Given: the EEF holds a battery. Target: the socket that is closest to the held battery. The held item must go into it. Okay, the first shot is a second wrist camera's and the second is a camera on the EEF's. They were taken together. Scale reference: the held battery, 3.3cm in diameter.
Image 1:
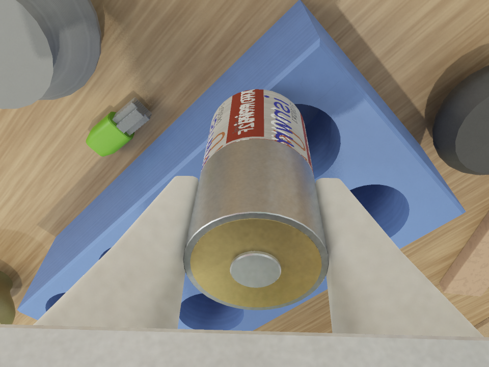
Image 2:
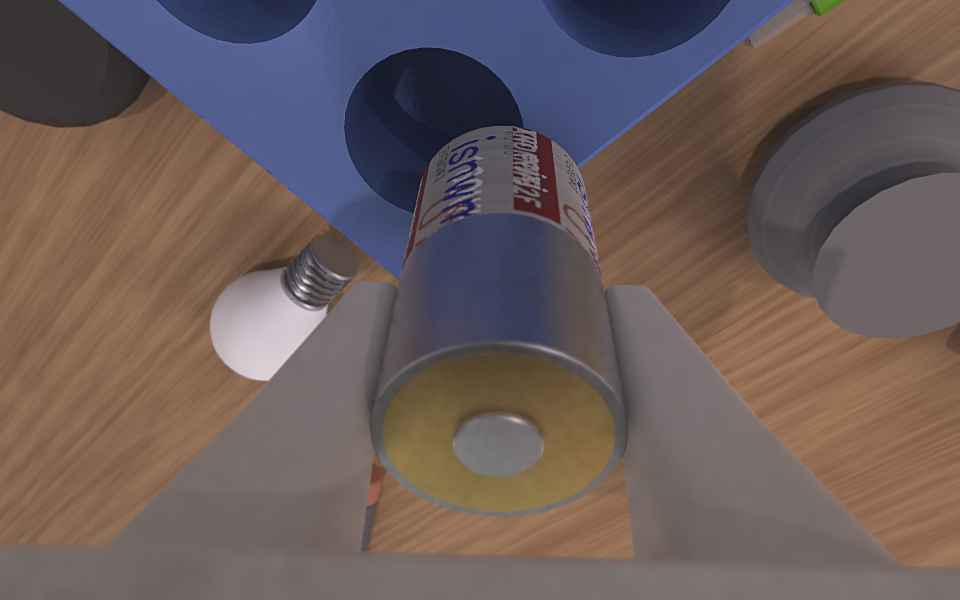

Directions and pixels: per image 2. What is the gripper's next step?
Swing the battery's tail end 2° left, pivoting on its leading end. Shift the battery 0.015 m left and 0.008 m towards the camera. Then guide it straight in.
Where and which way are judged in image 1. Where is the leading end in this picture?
(257, 133)
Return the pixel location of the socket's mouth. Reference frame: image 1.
(293, 147)
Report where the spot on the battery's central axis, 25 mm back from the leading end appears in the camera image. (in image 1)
(256, 174)
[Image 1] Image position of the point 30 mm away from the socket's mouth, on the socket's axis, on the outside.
(302, 196)
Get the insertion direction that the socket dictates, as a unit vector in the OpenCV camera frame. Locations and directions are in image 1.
[0.00, -0.60, 0.80]
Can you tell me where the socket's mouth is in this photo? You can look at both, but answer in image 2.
(434, 138)
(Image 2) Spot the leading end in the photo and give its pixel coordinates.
(501, 203)
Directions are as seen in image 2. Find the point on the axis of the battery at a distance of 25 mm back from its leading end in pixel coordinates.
(500, 277)
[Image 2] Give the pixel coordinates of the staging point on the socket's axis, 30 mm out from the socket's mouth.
(411, 216)
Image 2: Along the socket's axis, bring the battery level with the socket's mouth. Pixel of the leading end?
(503, 186)
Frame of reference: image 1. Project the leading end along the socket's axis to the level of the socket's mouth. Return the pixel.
(257, 123)
